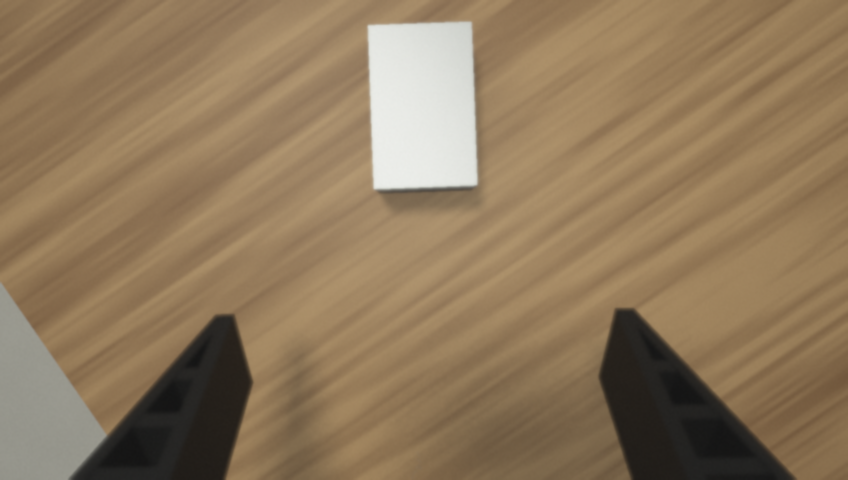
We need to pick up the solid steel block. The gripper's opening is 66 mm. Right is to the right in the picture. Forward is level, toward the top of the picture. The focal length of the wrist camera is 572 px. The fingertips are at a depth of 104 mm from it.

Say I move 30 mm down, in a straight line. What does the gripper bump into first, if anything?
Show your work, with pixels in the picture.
Path of the gripper's tip: [425, 347] to [424, 321]
Height above the table: 28 mm to -2 mm
After 23 mm, a finger hits the table at [567, 352].
Answer: The table
